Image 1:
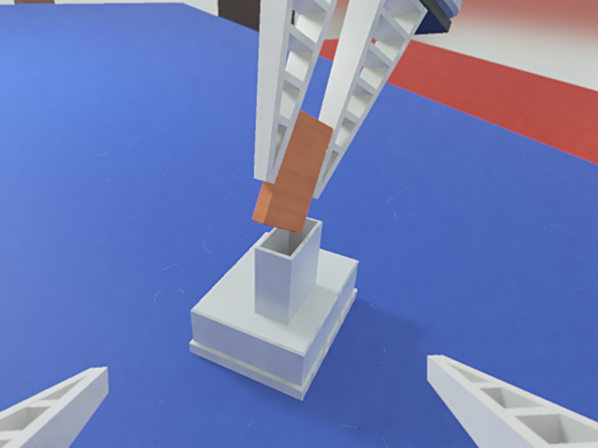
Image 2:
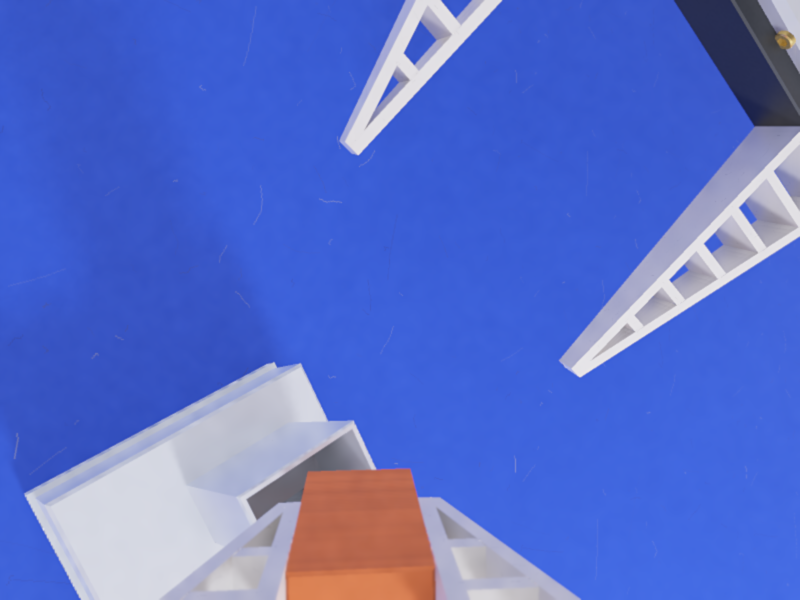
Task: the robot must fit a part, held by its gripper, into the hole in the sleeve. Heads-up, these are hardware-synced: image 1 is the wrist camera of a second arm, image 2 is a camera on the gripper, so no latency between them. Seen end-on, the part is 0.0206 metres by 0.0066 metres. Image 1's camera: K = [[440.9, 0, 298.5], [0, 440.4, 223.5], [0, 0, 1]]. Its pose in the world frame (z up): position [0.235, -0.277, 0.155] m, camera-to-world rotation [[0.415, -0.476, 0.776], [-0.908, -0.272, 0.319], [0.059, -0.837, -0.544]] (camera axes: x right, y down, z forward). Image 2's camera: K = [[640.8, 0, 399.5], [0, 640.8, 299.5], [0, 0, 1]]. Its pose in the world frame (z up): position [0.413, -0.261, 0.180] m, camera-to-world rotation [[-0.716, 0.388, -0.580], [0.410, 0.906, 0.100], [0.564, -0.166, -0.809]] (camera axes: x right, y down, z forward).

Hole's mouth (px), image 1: [290, 233]
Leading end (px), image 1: [277, 227]
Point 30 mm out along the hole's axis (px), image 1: [294, 163]
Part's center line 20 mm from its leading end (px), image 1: [292, 175]
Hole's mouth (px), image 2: [315, 489]
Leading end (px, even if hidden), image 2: [359, 485]
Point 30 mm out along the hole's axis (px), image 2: [398, 502]
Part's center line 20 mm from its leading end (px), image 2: [360, 526]
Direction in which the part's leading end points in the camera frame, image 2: [-0.07, -0.06, 1.00]
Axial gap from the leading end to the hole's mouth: 0.58 cm
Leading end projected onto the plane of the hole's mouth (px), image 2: [345, 483]
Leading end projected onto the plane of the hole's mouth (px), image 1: [276, 240]
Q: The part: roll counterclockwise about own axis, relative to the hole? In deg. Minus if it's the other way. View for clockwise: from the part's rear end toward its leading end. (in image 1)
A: -24
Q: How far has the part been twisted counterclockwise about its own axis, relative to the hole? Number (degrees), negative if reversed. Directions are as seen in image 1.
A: -24
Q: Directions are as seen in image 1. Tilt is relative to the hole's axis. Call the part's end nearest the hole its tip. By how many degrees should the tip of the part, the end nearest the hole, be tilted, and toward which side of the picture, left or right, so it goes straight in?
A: 14° to the right
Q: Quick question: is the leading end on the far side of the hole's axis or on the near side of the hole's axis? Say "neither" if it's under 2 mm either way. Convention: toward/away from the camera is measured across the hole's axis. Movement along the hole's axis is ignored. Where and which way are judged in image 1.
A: Near side
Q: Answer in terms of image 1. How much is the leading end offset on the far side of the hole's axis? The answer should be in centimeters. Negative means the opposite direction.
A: -0.48
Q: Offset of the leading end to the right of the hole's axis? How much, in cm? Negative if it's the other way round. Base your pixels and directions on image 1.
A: -0.52
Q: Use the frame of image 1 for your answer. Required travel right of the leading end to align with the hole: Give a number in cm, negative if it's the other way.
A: 0.52
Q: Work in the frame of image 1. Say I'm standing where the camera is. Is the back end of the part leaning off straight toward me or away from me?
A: Away
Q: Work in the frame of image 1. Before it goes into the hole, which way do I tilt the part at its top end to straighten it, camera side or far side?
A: Camera side
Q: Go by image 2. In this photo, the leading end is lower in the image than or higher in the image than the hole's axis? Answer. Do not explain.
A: Higher
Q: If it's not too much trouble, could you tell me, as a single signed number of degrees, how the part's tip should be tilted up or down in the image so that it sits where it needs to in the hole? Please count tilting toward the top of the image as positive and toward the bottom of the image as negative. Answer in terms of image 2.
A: -20°
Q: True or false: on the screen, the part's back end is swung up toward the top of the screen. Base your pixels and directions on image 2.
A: False
